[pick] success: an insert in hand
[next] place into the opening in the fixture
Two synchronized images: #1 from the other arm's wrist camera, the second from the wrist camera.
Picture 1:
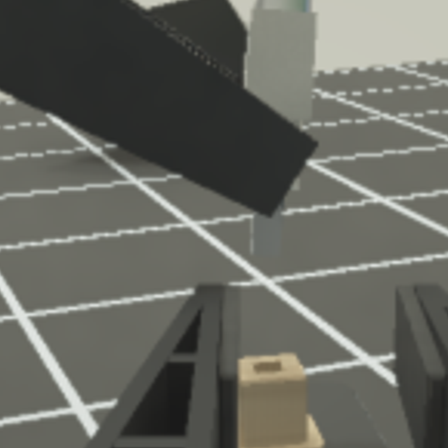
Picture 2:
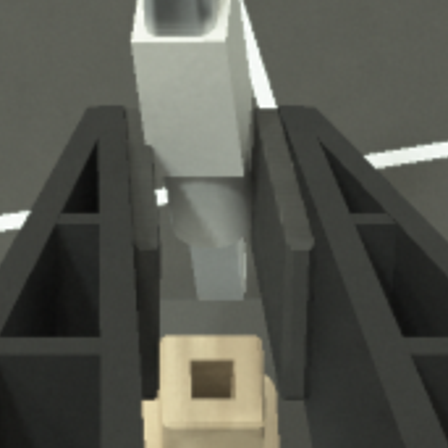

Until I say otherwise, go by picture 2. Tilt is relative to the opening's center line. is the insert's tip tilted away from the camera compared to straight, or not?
no
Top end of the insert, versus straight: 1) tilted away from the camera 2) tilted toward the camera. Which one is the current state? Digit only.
1
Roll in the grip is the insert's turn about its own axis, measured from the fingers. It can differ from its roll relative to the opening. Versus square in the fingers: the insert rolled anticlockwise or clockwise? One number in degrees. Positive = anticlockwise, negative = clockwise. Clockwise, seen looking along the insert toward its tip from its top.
-7
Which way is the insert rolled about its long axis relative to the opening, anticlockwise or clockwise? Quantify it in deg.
clockwise, 7°
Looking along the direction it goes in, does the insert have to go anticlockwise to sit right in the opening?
Yes
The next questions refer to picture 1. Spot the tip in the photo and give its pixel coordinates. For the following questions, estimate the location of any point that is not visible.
(264, 254)
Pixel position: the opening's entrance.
(268, 367)
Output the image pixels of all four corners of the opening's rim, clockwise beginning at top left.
(251, 363), (280, 360), (285, 371), (256, 373)
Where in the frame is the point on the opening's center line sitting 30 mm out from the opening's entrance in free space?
(261, 157)
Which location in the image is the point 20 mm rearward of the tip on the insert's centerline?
(276, 106)
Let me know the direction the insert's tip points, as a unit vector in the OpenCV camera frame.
[-0.07, 0.98, 0.17]
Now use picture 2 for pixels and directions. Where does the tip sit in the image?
(222, 283)
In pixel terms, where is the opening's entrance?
(213, 379)
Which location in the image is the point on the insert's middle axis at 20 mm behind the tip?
(200, 120)
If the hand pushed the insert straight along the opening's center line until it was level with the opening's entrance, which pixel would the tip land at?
(213, 379)
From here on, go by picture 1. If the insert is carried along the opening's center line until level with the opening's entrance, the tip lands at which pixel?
(268, 367)
